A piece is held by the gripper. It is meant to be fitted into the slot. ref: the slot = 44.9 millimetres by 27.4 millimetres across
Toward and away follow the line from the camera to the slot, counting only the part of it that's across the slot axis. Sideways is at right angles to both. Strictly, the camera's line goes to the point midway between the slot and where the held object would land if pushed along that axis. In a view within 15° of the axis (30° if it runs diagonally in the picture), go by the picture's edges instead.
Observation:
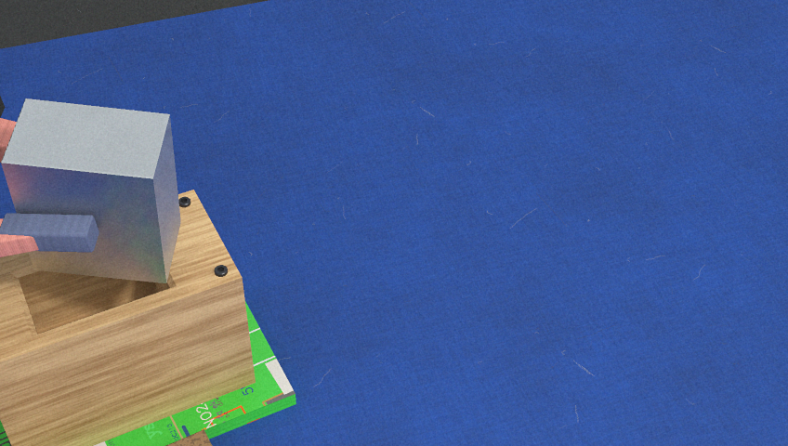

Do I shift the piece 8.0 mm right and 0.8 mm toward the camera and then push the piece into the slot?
Not yet. That move goes the wrong way. Swing the piece's top 9° away from the camera, pivoting on its leading end. Turn it 30° counterclockwise, as seen from its top. Shift the piece 8.0 mm left and 0.8 mm toward the camera. Then push it straight in.
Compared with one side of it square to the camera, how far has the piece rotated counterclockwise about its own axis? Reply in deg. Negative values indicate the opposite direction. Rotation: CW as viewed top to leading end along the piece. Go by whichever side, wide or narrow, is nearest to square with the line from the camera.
-21
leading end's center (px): (109, 246)
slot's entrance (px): (92, 279)
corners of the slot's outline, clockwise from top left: (16, 274), (144, 232), (169, 284), (36, 330)
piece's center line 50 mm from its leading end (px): (89, 146)
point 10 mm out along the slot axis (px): (87, 259)
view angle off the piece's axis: 37°
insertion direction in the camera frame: [-0.02, 0.71, 0.71]
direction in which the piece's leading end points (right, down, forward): [-0.10, 0.61, 0.79]
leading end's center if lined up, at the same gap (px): (85, 253)
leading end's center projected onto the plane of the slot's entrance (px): (115, 271)
